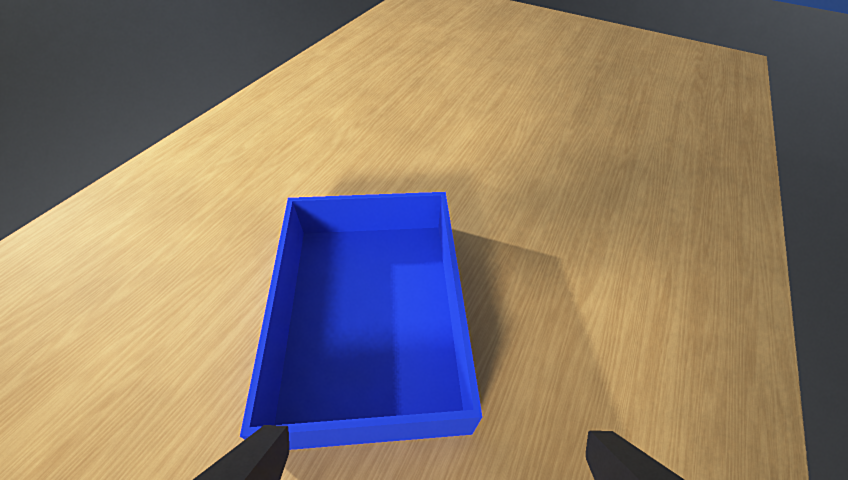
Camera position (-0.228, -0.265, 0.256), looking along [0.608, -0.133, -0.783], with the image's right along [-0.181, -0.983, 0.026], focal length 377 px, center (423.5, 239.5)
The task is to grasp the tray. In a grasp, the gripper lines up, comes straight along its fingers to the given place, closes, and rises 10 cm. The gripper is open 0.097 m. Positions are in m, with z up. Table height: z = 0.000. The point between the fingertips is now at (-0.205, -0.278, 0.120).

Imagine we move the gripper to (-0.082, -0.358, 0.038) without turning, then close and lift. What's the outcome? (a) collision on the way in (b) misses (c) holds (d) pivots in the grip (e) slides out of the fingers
c
